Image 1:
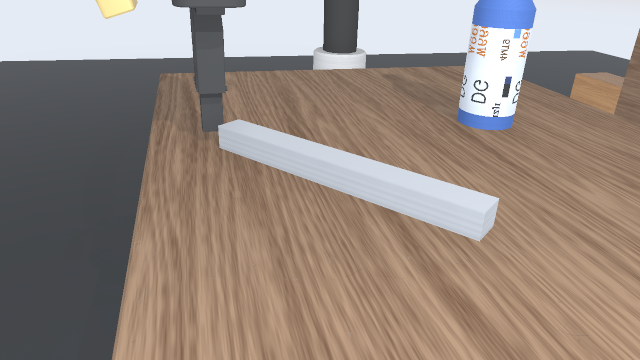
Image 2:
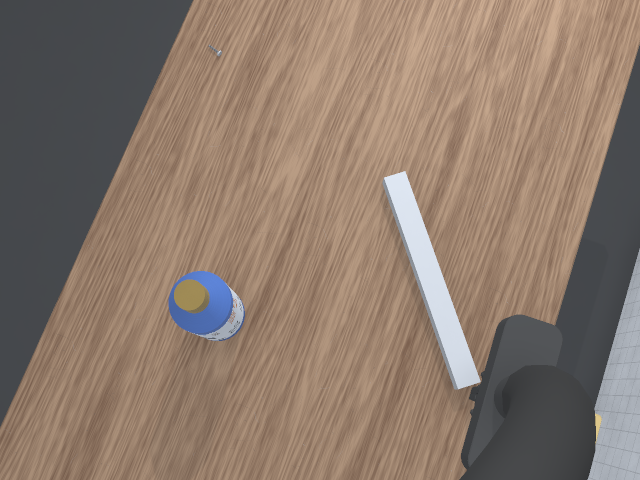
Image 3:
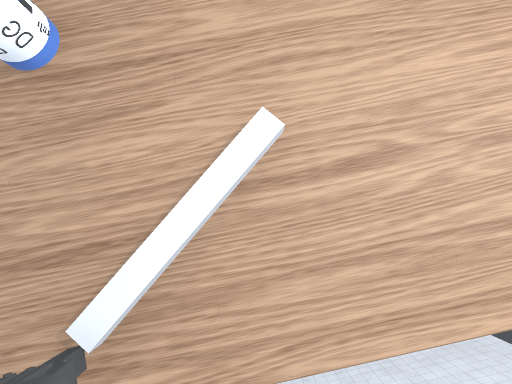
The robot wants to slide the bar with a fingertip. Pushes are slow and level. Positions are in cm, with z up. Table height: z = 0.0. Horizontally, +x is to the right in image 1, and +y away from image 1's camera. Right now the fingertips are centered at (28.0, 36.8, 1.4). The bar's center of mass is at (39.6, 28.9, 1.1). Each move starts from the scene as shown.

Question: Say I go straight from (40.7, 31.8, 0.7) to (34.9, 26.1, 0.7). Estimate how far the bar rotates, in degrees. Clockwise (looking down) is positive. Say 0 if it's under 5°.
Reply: -30

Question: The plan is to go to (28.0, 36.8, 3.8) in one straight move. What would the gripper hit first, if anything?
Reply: Nothing

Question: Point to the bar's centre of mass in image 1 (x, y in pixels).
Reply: (336, 168)

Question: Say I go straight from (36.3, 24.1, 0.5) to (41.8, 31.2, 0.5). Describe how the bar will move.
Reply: It slides, and turns counterclockwise by about 20° (seen from above).

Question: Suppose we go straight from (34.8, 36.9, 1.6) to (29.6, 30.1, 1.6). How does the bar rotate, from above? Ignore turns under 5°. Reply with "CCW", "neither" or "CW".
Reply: CCW

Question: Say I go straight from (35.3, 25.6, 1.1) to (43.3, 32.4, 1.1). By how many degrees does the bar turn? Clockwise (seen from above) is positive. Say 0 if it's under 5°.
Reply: 31

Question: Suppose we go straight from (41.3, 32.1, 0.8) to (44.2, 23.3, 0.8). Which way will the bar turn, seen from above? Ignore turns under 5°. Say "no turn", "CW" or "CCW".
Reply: CW

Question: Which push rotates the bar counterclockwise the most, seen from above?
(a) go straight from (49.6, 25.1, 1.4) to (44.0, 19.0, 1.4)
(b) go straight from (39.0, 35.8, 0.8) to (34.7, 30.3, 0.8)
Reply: (b)

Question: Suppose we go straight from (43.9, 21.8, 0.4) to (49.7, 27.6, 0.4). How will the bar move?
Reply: It slides, and turns counterclockwise by about 30° (seen from above).

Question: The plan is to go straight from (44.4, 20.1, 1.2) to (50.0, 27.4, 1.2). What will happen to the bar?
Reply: It slides, and turns counterclockwise by about 25° (seen from above).
